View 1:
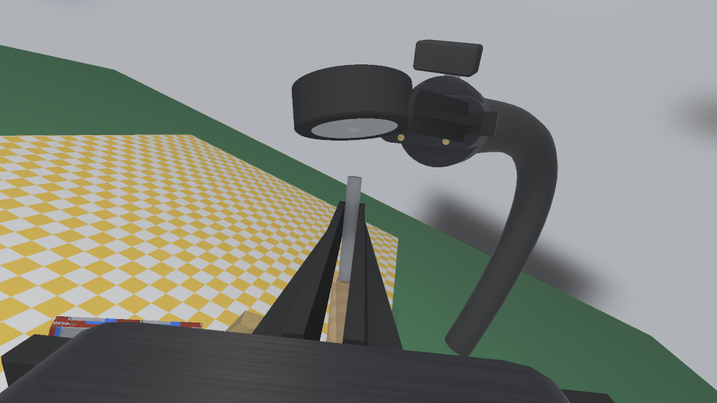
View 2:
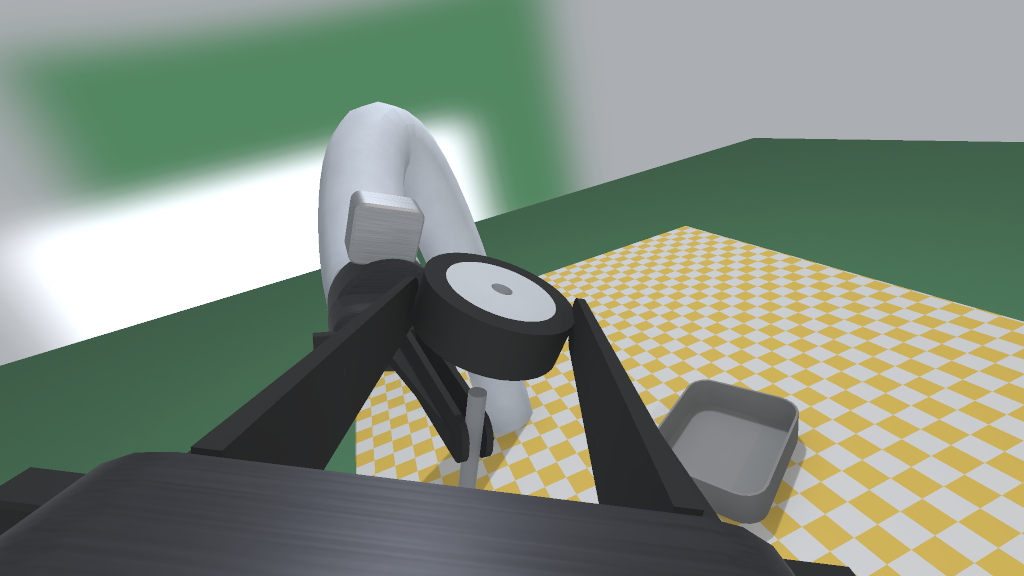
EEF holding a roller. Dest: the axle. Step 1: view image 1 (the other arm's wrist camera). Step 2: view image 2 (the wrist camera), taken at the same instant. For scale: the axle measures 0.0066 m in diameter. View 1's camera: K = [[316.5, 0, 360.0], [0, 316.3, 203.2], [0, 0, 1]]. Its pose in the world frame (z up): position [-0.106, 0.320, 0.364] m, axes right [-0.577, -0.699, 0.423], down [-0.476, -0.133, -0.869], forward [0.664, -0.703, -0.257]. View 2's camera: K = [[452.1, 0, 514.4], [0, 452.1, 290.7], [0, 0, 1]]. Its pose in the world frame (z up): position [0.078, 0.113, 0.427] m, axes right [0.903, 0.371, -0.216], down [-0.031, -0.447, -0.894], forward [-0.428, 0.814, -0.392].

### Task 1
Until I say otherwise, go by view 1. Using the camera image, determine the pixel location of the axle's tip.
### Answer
(354, 176)

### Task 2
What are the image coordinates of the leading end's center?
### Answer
(354, 129)

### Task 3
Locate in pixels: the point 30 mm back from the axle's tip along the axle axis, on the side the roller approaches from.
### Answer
(361, 109)

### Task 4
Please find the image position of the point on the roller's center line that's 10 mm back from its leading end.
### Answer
(353, 106)

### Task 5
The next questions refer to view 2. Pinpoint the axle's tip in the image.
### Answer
(477, 392)

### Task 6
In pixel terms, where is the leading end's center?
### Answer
(485, 332)

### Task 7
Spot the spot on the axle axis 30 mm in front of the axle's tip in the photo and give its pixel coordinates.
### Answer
(486, 313)

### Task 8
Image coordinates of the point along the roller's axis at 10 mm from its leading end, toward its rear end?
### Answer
(494, 308)

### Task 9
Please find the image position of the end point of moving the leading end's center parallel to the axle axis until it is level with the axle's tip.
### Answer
(479, 385)

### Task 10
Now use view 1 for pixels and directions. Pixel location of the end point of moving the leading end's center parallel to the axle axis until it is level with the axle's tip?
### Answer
(350, 177)

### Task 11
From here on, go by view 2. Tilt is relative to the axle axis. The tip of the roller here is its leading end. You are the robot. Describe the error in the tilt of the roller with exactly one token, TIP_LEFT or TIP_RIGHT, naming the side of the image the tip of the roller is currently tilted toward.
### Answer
TIP_LEFT

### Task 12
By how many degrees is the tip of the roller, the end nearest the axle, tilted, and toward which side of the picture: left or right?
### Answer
13° to the left

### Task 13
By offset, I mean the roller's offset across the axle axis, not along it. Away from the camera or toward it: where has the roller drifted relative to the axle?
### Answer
Away from it

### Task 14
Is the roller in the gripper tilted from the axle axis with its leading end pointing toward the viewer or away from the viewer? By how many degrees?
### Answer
4° away

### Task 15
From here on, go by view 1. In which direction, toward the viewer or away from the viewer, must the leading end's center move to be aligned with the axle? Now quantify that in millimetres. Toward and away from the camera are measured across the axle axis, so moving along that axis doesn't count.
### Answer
3.8 mm away

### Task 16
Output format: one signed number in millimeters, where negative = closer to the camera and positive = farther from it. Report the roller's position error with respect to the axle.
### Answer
-3.8
